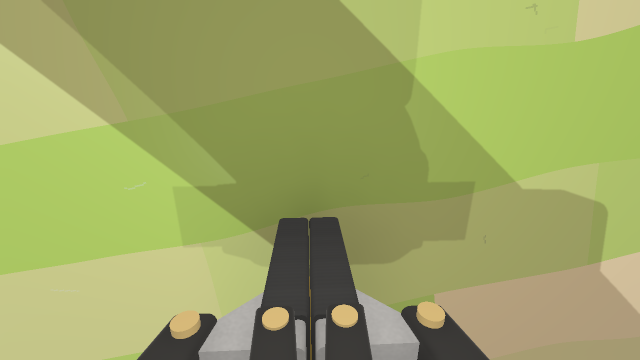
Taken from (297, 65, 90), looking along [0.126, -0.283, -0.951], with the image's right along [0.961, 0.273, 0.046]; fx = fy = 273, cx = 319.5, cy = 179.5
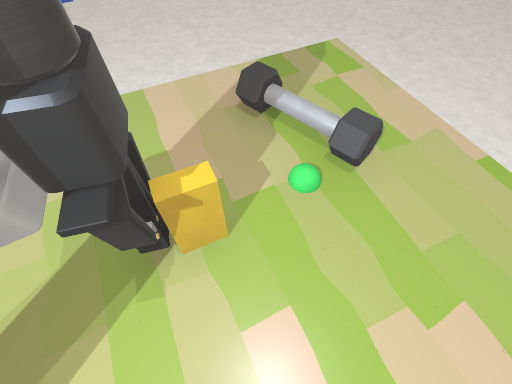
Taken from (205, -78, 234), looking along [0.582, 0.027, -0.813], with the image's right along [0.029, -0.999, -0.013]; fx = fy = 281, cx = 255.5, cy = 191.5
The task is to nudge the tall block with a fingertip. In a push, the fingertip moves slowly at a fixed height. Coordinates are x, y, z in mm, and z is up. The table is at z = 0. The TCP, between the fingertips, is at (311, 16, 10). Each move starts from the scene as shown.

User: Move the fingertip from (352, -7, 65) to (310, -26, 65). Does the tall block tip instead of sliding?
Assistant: Yes.

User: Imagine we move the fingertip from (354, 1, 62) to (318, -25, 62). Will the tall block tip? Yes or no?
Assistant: Yes
